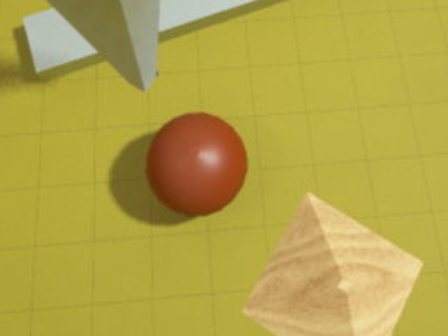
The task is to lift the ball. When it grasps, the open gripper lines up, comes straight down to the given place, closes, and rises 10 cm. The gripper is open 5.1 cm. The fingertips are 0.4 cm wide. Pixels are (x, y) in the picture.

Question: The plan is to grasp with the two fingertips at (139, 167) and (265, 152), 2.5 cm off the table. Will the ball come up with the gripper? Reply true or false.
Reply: true
